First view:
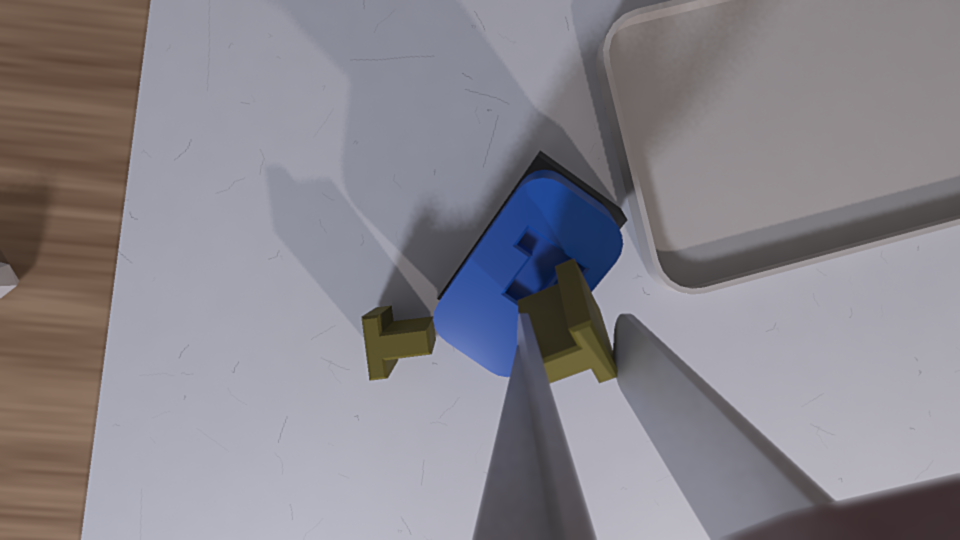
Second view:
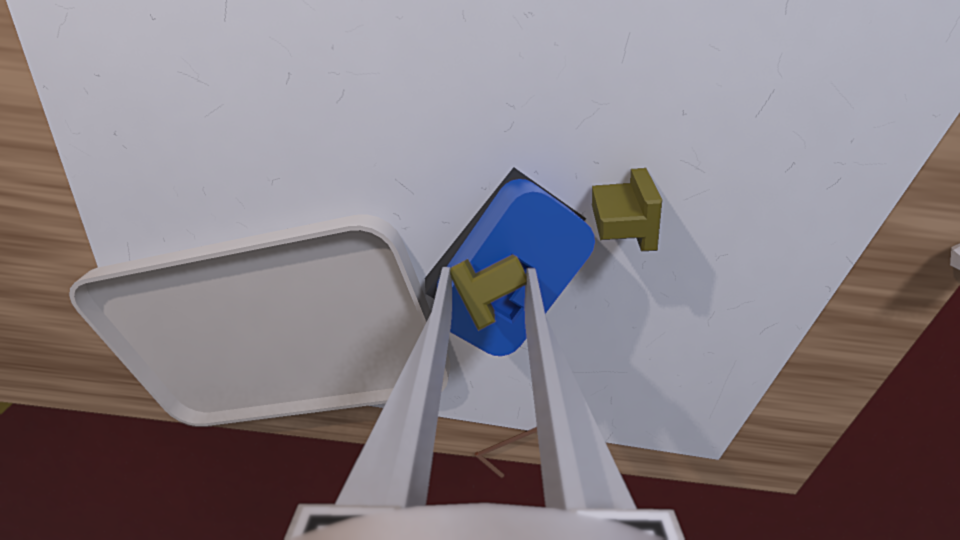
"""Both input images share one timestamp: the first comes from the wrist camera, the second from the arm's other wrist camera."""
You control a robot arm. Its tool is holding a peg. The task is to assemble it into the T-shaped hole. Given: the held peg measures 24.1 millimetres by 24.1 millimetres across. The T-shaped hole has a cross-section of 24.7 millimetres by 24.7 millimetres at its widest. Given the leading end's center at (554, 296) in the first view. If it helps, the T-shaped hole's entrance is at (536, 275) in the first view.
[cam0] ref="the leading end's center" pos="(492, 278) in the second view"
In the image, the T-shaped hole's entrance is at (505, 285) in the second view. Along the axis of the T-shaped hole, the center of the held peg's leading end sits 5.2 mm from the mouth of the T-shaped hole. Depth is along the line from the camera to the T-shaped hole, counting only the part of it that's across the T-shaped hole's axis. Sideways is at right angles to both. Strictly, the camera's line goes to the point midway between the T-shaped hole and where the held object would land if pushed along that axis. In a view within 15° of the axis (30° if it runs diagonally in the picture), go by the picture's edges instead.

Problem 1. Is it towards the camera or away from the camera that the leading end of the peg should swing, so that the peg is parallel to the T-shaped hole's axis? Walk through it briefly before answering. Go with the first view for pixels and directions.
Leading end at (554, 296)
30 mm back along its center line: (566, 355)
If it were straight, that would be at (555, 330)
The difference has a component of 26.7 px away from the camera
At about 3.12 px/mm, that's 26.7 / 3.12 = 8.6 mm
Its back end leans asin(8.6 / 30) = 17° that way, so its leading end points towards the camera
Final answer: Away
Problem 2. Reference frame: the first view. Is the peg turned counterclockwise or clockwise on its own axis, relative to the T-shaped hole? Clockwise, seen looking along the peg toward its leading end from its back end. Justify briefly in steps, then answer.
Across its leading end, its midline runs from (526, 308) to (584, 284)
Matched to the T-shaped hole, that would run from (536, 317) to (574, 274)
So it's rolled about 29° clockwise
Final answer: Clockwise
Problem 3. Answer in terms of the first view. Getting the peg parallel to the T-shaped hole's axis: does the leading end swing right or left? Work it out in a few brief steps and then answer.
Leading end at (554, 296)
30 mm back along its center line: (566, 355)
If it were straight, that would be at (555, 330)
The difference has a component of 12.4 px right
At about 3.44 px/mm, that's 12.4 / 3.44 = 3.6 mm
Its back end leans asin(3.6 / 30) = 7° that way, so its leading end points left
Final answer: Right
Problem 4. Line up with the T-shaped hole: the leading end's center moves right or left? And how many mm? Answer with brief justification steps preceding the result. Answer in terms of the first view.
Leading end at (554, 296), T-shaped hole at (536, 275)
Gap along the axis ≈ 5.2 mm
Pushed straight in, it lands at (554, 291)
Its miss has a component of 18.6 px right
Scale that way ≈ 2.82 px/mm
Offset = 18.6 / 2.82 = 6.6 mm
Final answer: Left, 6.6 mm
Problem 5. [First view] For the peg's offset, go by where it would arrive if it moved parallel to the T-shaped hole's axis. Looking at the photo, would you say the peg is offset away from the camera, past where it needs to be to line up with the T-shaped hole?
Yes
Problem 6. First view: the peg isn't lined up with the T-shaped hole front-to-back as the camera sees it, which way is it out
back, away from the camera
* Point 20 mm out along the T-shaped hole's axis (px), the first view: (534, 294)
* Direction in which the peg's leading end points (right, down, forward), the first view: [0.00, -0.55, 0.84]
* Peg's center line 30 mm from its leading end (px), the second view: (492, 284)
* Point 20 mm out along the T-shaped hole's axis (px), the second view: (513, 304)
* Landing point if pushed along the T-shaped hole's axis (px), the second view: (490, 274)
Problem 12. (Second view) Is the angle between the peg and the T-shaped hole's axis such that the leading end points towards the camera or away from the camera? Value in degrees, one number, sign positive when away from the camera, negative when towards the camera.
18
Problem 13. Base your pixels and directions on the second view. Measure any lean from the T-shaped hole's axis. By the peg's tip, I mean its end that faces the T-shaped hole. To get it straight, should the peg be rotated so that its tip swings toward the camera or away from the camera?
Toward the camera
